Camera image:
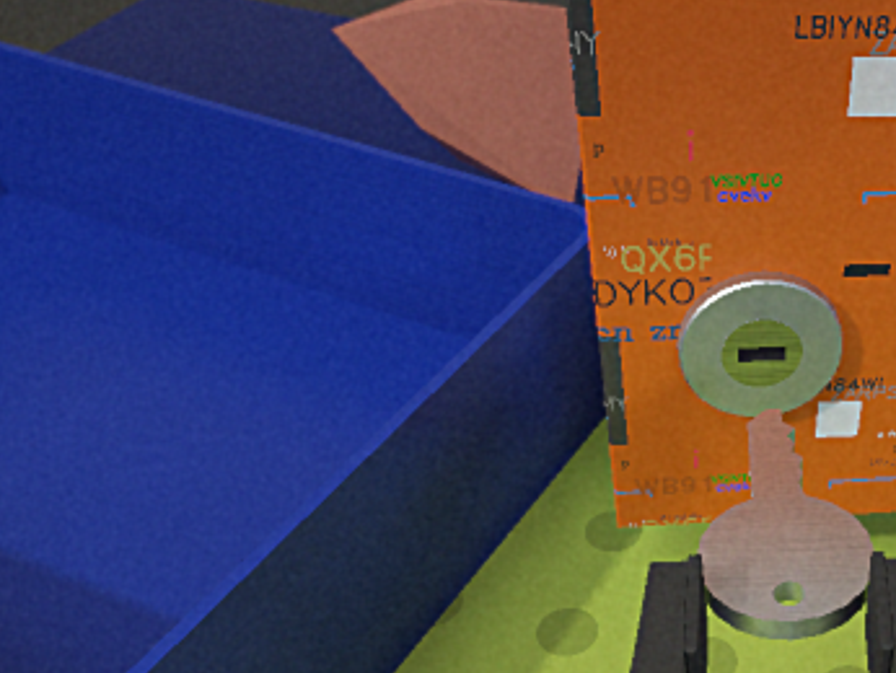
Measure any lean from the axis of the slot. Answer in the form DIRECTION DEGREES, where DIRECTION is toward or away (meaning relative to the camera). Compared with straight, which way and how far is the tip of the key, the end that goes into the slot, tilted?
away 3

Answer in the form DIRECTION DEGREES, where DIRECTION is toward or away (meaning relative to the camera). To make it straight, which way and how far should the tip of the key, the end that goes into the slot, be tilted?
toward 3

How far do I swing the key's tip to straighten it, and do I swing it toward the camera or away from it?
3°, toward the camera

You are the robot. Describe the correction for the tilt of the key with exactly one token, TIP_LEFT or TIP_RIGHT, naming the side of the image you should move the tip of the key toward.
TIP_LEFT

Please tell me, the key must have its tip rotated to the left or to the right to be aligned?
To the left.

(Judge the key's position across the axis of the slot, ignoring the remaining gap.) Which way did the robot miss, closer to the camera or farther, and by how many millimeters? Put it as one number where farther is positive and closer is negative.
-6.9 mm
